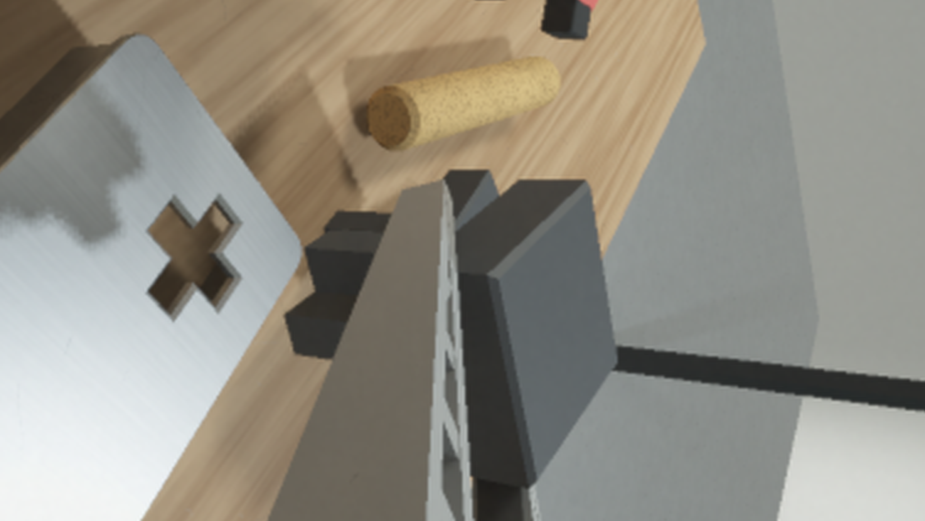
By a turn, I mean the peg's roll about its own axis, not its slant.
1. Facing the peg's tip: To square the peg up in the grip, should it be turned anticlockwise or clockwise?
Clockwise
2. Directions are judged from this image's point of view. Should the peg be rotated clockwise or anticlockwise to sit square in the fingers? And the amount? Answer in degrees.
11 deg anticlockwise
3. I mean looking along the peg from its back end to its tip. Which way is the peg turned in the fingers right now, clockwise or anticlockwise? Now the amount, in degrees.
11 deg clockwise
